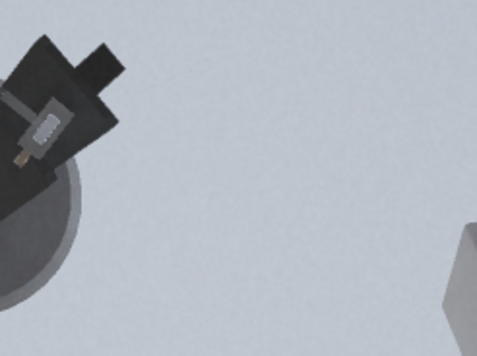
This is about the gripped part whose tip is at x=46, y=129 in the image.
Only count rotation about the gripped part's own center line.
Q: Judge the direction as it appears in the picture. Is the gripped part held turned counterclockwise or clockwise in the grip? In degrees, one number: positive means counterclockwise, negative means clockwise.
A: +10
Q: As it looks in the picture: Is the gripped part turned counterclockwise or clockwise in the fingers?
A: counterclockwise
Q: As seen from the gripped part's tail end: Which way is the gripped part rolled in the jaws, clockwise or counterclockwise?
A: clockwise
